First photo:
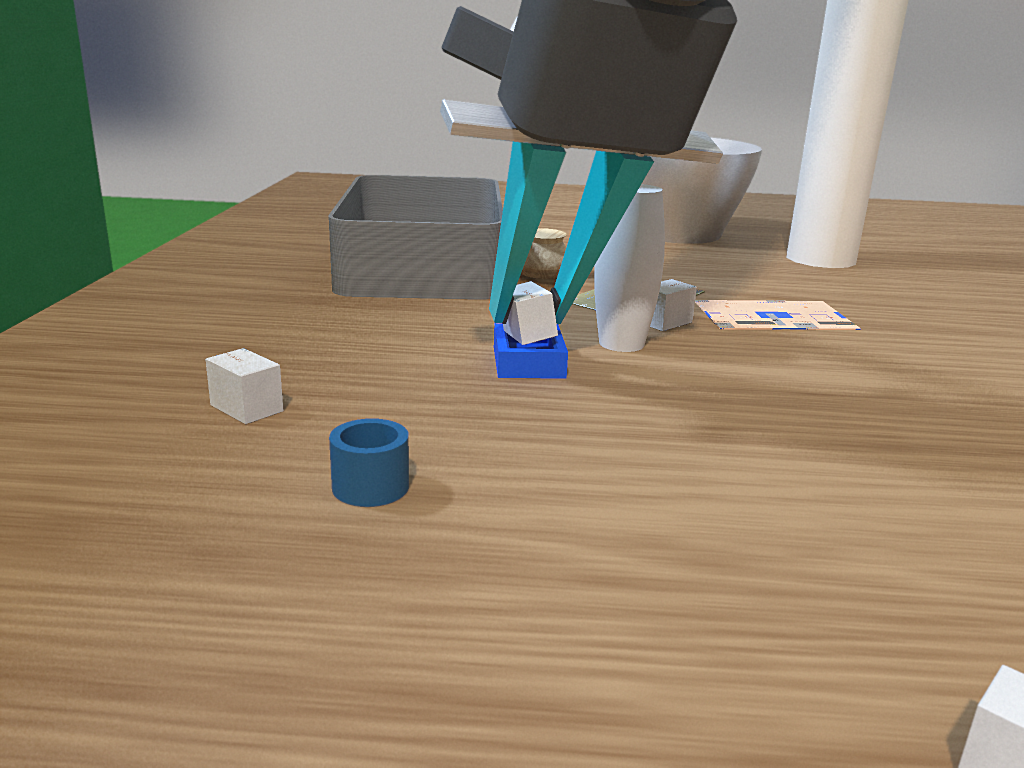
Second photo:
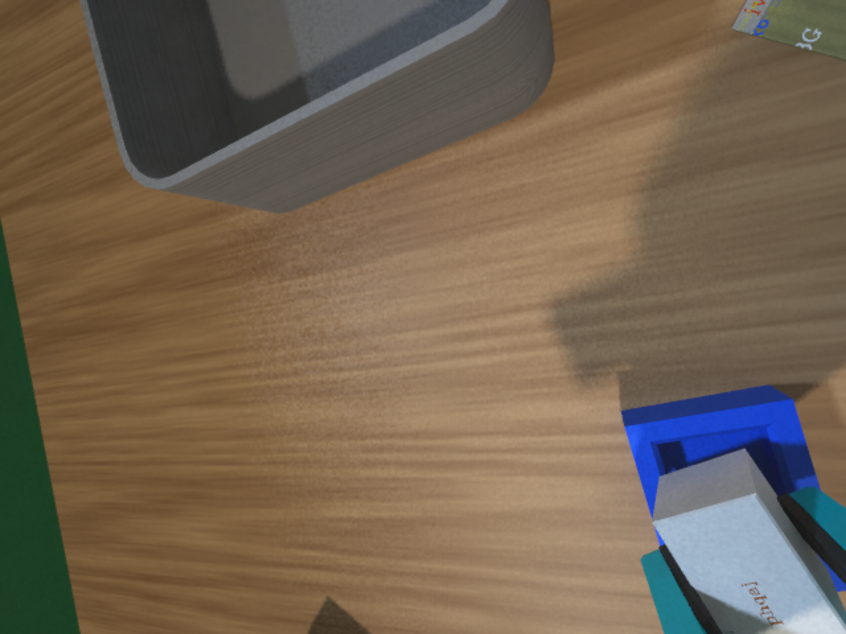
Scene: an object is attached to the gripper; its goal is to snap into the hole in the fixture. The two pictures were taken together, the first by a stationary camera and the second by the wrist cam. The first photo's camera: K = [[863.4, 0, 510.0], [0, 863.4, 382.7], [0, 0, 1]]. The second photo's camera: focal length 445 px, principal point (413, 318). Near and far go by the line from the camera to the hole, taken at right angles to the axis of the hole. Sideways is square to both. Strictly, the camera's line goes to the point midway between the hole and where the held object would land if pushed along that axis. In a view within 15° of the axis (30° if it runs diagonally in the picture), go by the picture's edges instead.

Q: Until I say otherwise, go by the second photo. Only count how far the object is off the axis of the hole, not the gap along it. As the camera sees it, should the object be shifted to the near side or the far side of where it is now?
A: the near side

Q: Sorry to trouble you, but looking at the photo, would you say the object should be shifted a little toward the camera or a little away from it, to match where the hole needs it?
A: toward

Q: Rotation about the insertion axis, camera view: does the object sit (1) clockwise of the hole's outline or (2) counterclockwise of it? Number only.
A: 2

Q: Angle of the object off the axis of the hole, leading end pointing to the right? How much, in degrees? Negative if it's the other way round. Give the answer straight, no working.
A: +10.1
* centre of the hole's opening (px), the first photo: (529, 337)
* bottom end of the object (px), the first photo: (530, 333)
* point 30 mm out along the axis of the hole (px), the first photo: (532, 279)
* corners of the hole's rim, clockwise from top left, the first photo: (506, 326), (548, 327), (554, 348), (509, 347)
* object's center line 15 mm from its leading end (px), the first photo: (526, 305)
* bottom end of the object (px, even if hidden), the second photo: (737, 518)
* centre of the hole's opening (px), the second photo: (730, 503)
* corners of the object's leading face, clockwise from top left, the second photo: (662, 476), (743, 450), (823, 567), (730, 584)
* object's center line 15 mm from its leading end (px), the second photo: (743, 557)
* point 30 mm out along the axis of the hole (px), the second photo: (783, 589)
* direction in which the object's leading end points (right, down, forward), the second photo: [0.53, -0.12, 0.84]
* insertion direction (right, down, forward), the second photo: [0.37, -0.09, 0.93]
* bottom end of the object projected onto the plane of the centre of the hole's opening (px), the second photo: (733, 512)
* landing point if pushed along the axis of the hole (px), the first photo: (530, 338)

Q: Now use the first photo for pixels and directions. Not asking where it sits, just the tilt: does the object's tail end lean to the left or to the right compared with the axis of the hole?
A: left
